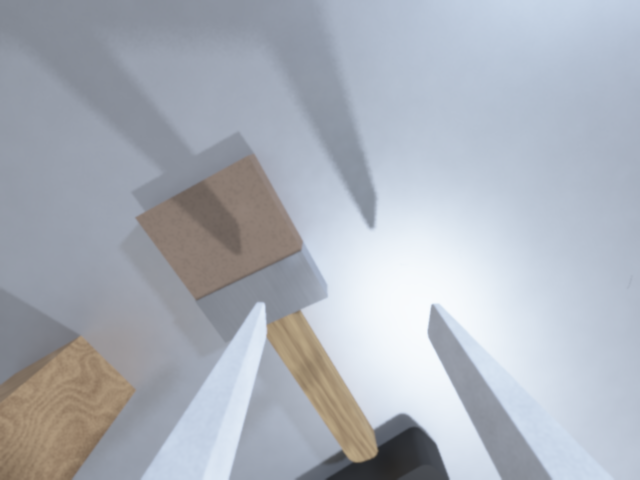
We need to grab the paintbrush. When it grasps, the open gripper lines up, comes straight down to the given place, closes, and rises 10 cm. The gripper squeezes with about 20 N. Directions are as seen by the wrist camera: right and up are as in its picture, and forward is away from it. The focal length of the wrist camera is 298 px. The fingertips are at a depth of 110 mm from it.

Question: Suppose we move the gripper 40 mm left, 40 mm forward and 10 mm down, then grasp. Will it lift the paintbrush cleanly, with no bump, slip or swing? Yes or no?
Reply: Yes
